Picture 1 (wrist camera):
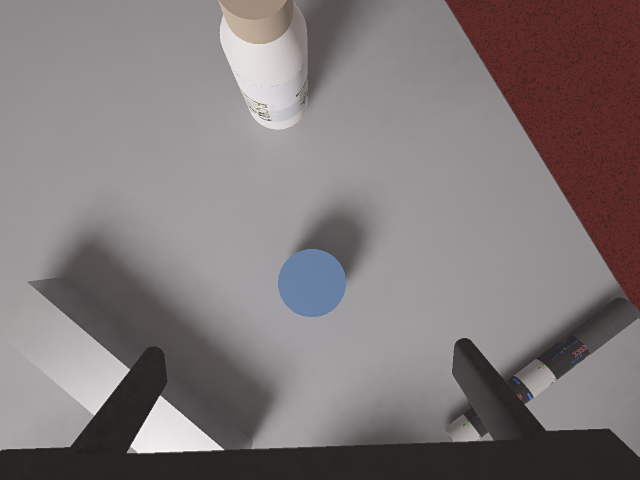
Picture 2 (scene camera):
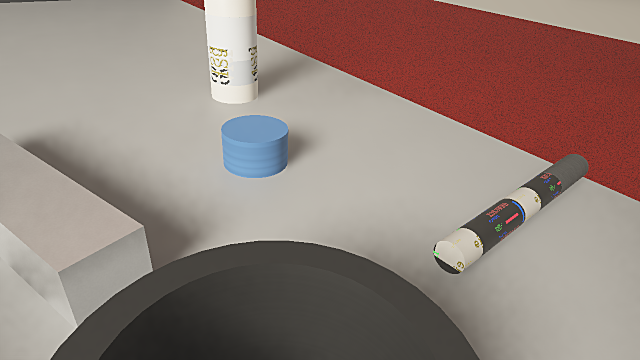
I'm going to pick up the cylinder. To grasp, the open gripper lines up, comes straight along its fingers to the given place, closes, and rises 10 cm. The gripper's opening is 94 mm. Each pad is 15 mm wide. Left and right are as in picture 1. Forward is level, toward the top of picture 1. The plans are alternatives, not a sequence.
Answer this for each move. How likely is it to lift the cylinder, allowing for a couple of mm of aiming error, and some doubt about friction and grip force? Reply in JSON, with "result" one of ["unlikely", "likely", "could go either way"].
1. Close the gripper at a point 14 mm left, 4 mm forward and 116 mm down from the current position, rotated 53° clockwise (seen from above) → {"result": "unlikely"}
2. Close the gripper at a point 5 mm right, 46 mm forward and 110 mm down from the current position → {"result": "unlikely"}
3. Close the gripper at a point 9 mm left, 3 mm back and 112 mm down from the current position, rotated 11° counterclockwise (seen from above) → {"result": "unlikely"}
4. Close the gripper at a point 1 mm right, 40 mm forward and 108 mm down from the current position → {"result": "unlikely"}
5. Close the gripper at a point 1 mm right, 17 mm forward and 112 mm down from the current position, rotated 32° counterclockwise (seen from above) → {"result": "likely"}
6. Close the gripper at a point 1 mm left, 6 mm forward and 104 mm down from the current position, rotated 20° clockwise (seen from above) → {"result": "could go either way"}
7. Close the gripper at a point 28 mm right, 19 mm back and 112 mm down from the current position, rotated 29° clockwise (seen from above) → {"result": "unlikely"}
